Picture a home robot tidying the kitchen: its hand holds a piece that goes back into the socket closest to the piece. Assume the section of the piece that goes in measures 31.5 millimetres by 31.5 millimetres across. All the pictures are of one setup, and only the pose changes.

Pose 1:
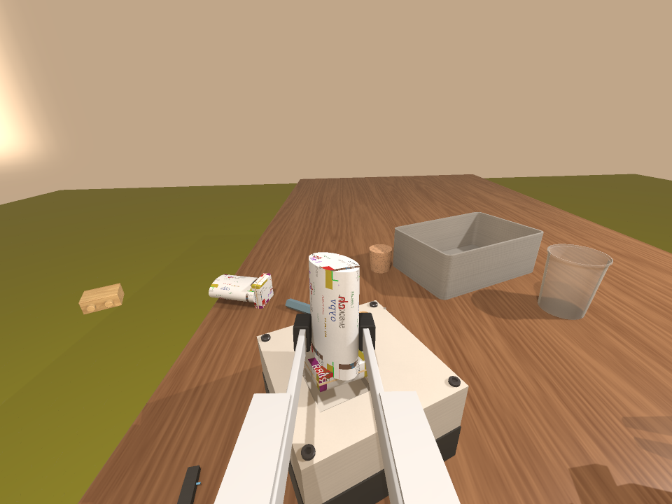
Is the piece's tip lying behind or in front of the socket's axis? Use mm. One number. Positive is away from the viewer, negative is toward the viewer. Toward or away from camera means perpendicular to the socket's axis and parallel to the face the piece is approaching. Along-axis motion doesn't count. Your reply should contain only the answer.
2.1
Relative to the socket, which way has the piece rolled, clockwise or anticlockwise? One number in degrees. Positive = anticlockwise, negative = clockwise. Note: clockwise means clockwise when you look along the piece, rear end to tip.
1
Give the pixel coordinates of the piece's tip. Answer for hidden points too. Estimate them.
(333, 368)
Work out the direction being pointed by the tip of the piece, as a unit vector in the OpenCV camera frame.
[0.01, 0.97, 0.24]
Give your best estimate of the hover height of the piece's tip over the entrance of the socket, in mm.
5.2

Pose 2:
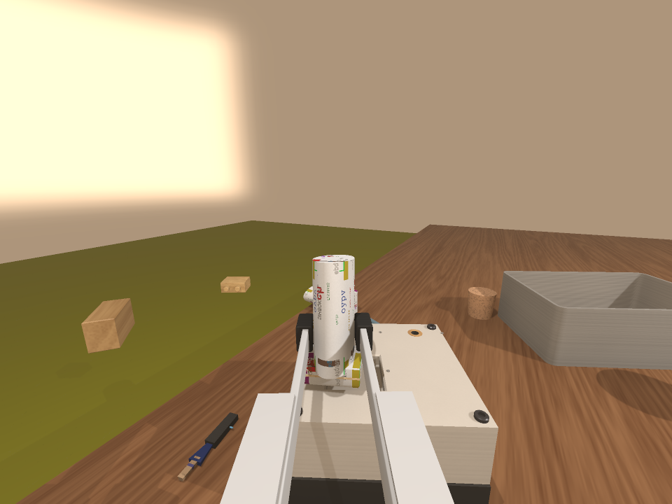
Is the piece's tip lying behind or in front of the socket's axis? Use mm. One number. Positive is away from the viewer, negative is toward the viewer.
-5.8
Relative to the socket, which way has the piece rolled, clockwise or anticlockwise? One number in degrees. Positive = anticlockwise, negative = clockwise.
-6
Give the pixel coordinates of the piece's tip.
(334, 372)
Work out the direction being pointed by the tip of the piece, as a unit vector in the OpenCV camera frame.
[0.01, 1.00, 0.08]
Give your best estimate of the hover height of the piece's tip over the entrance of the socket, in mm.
2.8
